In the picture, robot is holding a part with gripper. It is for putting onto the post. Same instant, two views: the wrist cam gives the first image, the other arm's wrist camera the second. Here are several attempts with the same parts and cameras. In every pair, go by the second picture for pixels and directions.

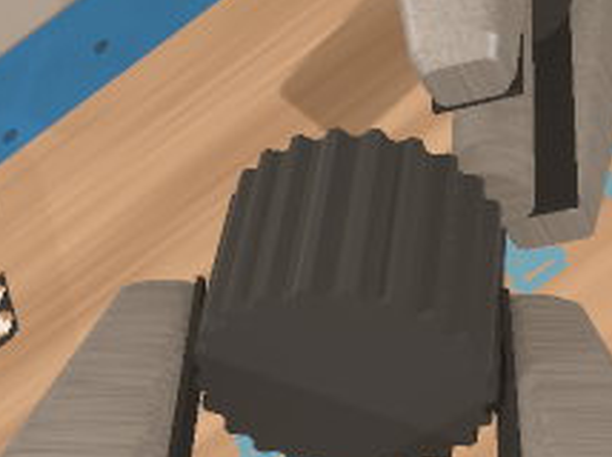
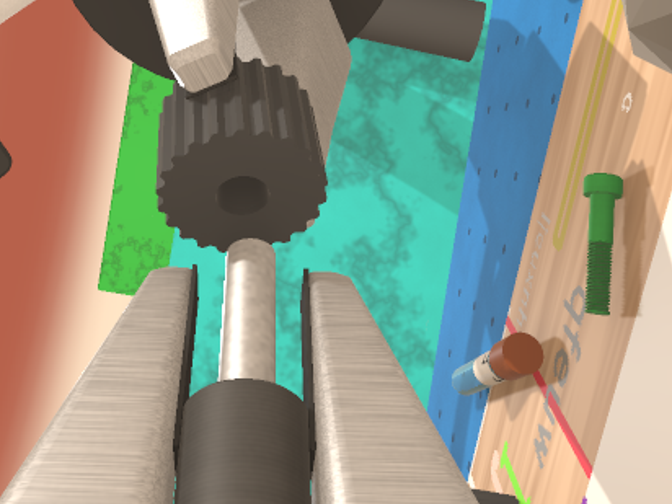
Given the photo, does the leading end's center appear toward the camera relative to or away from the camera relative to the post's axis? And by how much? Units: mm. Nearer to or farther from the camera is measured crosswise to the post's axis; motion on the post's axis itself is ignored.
Toward, 10.4 mm
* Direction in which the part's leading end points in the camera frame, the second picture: [0.08, 0.65, -0.75]

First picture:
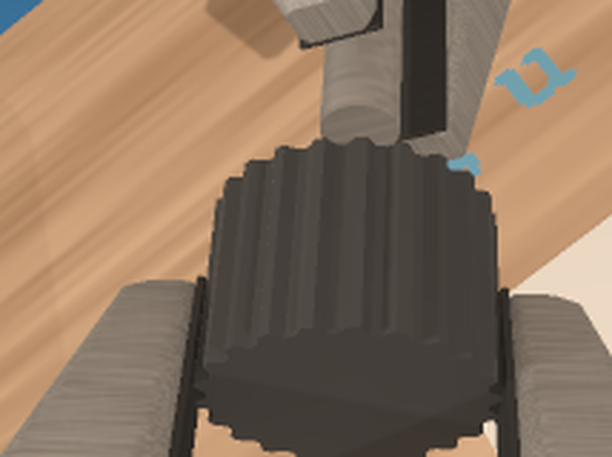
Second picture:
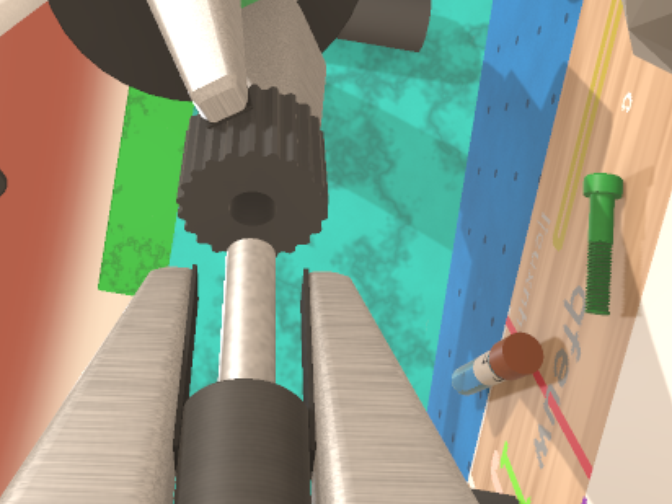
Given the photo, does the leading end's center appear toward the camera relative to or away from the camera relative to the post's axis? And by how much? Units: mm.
0.0 mm
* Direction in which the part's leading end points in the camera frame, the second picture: [-0.01, 0.64, -0.76]

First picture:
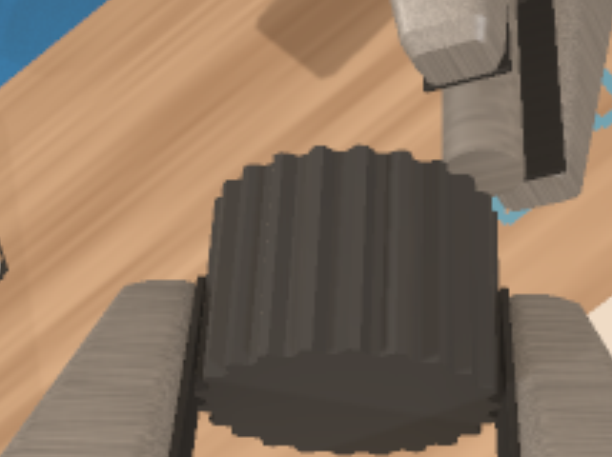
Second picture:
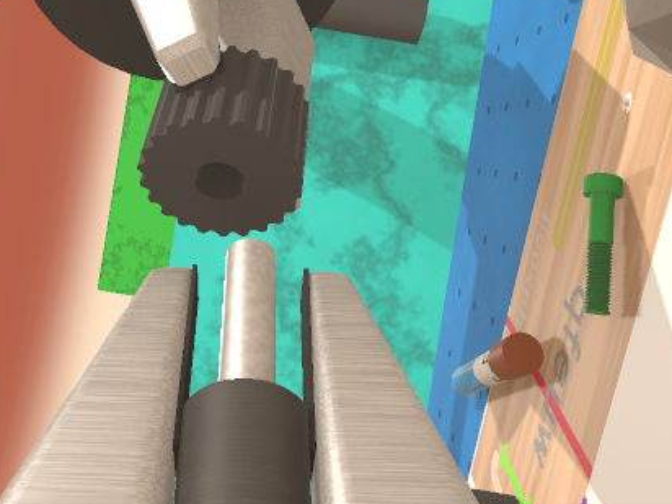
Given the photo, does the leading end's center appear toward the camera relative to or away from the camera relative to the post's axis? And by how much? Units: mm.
Toward, 9.3 mm
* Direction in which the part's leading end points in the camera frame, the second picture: [-0.10, 0.67, -0.74]

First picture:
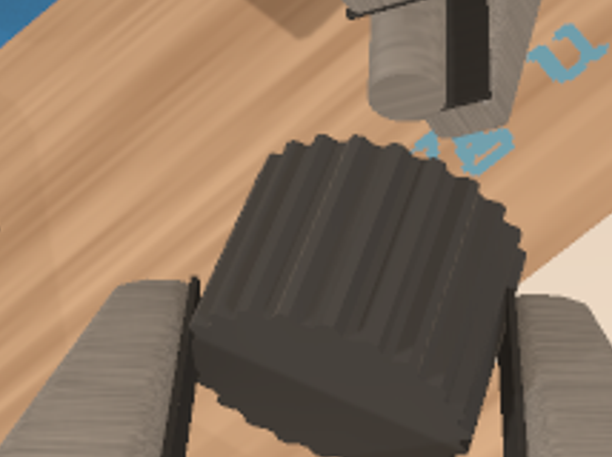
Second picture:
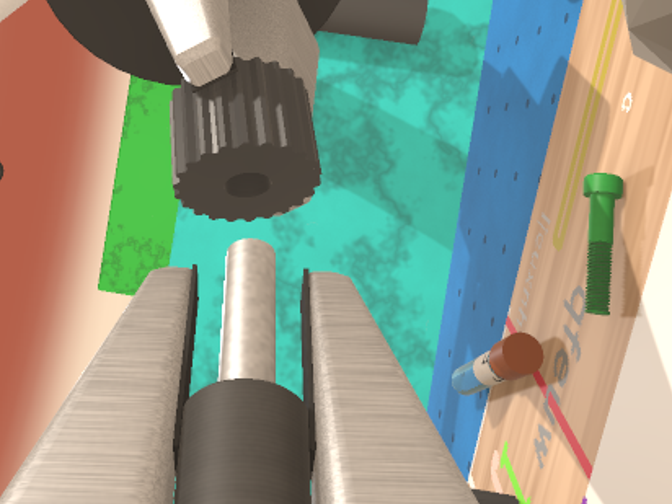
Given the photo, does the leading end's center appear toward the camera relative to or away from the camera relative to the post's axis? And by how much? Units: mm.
Toward, 1.0 mm
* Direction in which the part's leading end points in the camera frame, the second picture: [0.10, 0.82, -0.56]

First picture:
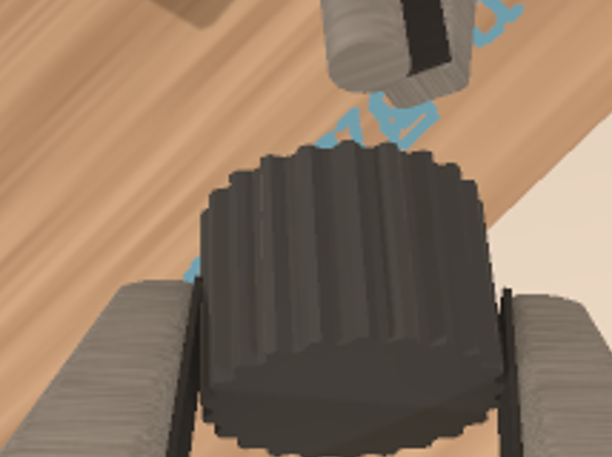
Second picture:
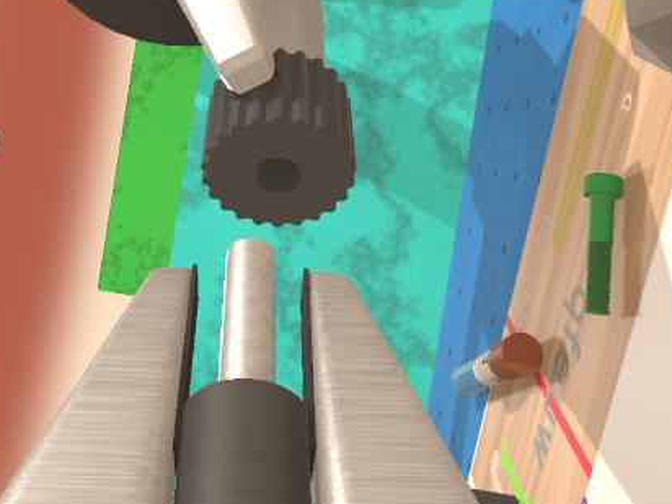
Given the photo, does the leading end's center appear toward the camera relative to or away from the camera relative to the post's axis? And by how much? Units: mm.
Toward, 5.2 mm
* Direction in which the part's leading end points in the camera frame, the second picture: [-0.03, 0.68, -0.74]

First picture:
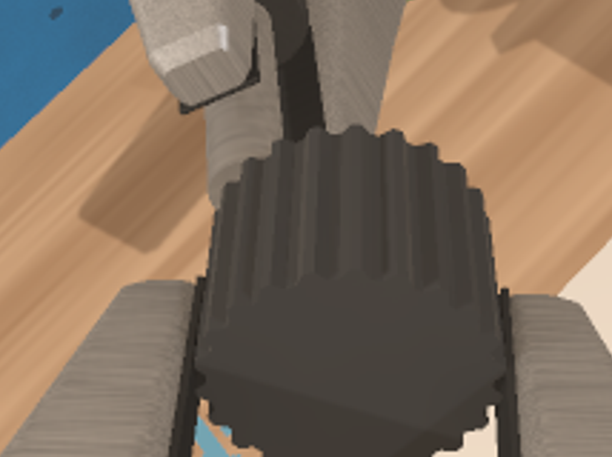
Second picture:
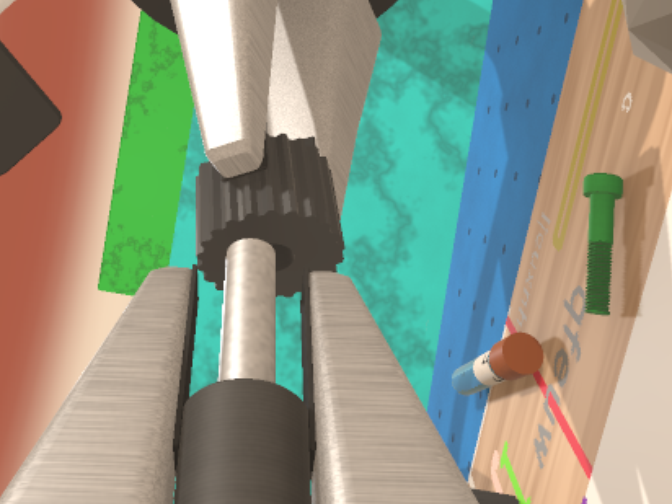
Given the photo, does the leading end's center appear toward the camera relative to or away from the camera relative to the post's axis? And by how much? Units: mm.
Away, 7.8 mm
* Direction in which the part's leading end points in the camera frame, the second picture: [0.07, 0.71, -0.70]
